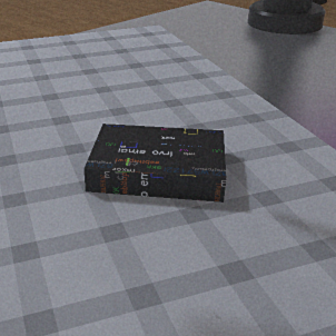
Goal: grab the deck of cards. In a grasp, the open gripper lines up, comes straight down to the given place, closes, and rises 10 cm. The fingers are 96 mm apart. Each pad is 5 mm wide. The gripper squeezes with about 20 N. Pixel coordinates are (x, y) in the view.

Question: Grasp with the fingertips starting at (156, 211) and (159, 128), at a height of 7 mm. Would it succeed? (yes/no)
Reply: yes
